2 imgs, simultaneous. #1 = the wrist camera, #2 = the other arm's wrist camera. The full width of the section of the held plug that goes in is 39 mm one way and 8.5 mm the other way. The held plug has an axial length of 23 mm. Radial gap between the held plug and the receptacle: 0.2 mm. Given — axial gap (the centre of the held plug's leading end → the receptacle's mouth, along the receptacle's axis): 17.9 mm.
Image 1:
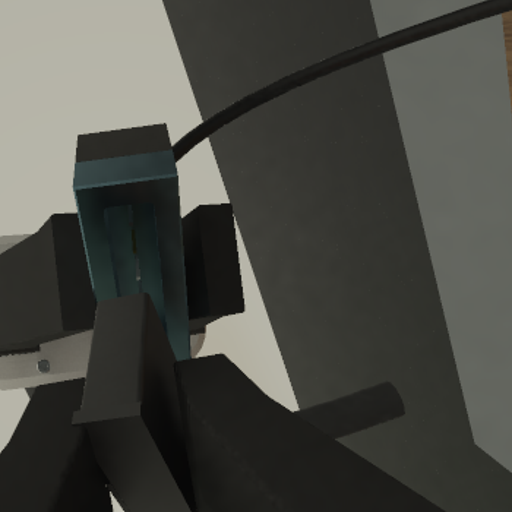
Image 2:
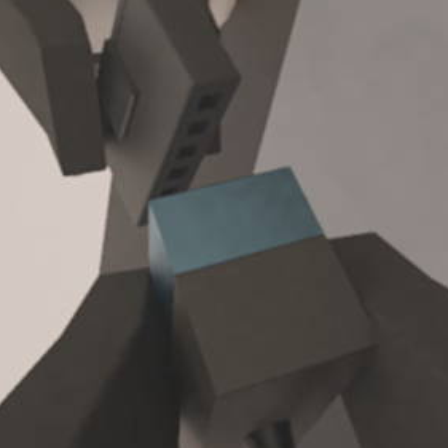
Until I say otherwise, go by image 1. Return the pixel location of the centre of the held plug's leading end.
[158, 374]
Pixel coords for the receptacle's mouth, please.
[140, 295]
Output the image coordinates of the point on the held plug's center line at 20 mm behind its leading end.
[153, 479]
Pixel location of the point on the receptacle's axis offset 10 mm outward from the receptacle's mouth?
[143, 328]
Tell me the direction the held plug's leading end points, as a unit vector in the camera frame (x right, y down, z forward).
[0.08, -0.69, 0.71]
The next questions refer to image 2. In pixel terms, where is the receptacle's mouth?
[206, 273]
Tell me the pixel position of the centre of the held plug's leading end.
[182, 162]
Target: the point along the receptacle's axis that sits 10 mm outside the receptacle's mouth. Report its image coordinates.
[185, 219]
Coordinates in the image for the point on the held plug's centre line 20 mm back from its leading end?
[135, 71]
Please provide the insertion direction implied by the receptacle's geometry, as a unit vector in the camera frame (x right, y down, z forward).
[0.32, 0.79, -0.52]
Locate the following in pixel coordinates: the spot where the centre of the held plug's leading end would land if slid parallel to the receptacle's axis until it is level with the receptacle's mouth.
[219, 256]
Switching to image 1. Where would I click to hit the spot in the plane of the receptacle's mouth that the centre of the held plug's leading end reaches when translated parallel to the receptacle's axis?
[151, 311]
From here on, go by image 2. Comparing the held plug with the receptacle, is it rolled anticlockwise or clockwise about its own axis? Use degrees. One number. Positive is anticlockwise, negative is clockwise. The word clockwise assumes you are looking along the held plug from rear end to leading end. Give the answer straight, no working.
+12
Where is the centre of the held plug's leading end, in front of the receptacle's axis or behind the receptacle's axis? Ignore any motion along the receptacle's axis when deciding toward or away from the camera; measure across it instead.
In front
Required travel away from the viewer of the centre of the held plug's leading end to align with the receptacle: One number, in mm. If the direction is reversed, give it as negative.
+4
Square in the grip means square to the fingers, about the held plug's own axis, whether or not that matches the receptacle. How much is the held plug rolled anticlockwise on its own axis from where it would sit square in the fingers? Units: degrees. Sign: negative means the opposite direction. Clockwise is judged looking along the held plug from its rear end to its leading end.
+12
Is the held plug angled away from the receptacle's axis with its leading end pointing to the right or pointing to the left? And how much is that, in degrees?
Right, 5°
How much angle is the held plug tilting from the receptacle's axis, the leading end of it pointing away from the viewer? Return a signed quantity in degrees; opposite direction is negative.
+7
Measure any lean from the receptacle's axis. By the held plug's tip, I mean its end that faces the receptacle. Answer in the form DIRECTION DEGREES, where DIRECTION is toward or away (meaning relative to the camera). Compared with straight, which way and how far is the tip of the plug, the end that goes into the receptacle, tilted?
away 7
